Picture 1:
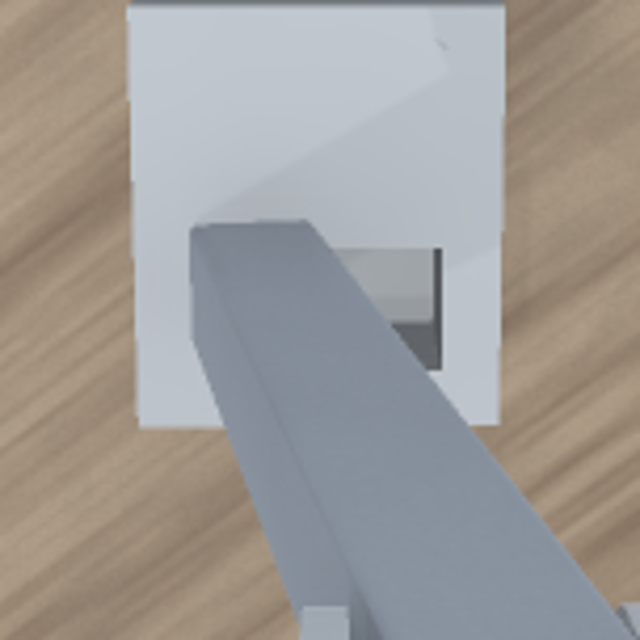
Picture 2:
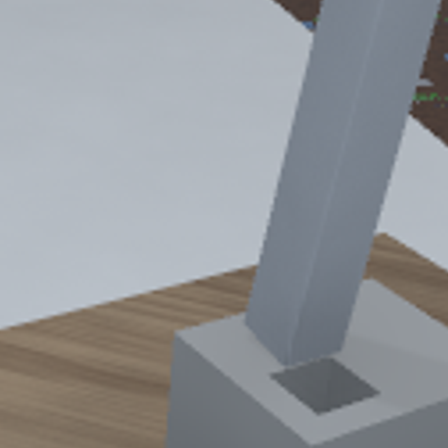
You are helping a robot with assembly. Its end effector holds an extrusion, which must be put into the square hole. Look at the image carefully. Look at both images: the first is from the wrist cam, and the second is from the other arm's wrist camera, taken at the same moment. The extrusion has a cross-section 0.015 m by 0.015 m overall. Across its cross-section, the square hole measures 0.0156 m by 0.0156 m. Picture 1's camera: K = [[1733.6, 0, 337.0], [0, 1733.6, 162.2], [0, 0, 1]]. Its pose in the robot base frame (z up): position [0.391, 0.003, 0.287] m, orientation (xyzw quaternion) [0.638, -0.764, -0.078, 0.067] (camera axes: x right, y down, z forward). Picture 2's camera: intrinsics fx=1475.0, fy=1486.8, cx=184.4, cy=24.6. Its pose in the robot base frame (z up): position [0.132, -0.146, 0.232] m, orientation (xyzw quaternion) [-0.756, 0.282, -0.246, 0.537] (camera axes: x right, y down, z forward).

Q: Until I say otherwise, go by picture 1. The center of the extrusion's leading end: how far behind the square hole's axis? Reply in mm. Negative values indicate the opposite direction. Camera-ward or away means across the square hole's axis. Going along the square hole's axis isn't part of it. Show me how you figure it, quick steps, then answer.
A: Picture 1: tip at (252, 282), square hole at (378, 309)
Picture 2: tip at (292, 335), square hole at (324, 384)
Let g be the gap along the axis, d the offset away from picture 1's camera, and s the offset to the right in picture 1
s ≈ -15.5 mm
In picture 1 it looks -4.6 mm out along the axis: 0.29 g + 0.95 d + 0.12 s = -4.6
In picture 2 it looks 8.5 mm out along the axis: 0.86 g - 0.33 d - 0.39 s = 8.5
Solving: g = 1.6 mm, d = -3.4 mm
Answer: -3.4
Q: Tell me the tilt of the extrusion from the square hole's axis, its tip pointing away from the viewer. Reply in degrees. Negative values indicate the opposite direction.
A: 1
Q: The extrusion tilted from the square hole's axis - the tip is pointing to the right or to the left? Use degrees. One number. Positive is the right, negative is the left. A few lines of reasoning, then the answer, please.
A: Tip at (252, 282)
50 mm back along its center line: (328, 420)
If it were straight, that would be at (228, 429)
The difference has a component of 99.6 px to the right
At about 10.77 px/mm, that's 99.6 / 10.77 = 9.2 mm
Its tail end leans asin(9.2 / 50) = 11° that way, so its tip points to the left
Answer: -11
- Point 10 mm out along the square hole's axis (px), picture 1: (380, 334)
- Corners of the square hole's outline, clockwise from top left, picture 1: (314, 248), (443, 247), (441, 370), (315, 370)
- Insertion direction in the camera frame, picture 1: [0.00, -0.20, 0.98]
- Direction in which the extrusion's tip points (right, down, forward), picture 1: [-0.19, -0.19, 0.96]
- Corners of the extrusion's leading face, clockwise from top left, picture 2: (241, 321), (300, 305), (344, 350), (284, 368)
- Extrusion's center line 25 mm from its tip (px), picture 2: (319, 232)
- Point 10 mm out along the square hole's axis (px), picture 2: (329, 337)
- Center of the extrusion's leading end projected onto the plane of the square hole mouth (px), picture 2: (291, 343)
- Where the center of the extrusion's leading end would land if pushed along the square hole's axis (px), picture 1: (253, 279)
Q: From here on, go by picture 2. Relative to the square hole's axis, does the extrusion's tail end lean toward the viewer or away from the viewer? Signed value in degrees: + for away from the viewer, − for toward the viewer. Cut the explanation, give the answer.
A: -8
